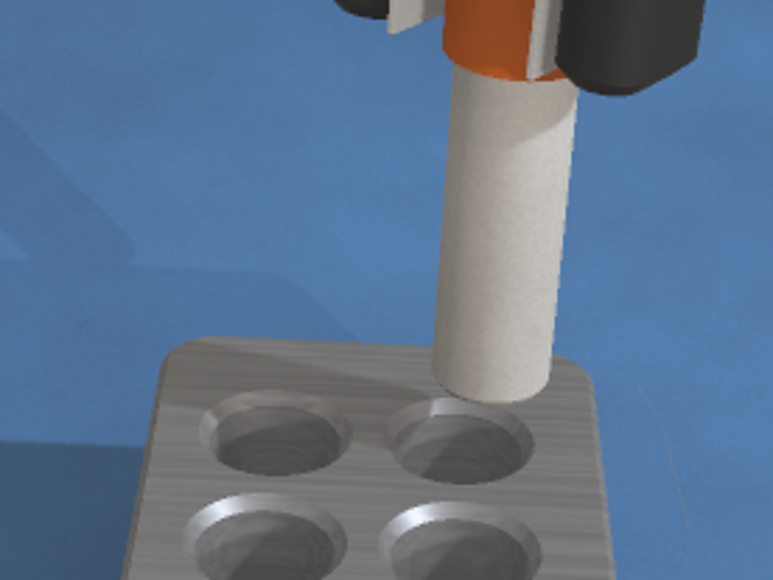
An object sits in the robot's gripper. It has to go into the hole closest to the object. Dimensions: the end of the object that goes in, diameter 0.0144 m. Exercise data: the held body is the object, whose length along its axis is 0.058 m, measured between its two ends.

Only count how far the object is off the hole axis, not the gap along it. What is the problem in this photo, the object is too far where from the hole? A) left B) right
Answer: B

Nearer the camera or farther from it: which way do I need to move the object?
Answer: Nearer the camera.
